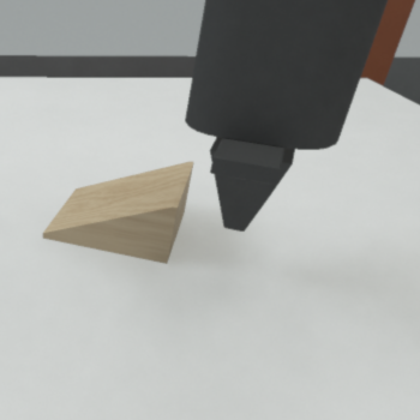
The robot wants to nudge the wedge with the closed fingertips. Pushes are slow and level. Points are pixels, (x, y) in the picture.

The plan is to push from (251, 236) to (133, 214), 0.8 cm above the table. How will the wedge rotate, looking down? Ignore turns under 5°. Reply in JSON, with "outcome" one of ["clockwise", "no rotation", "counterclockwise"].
{"outcome": "no rotation"}
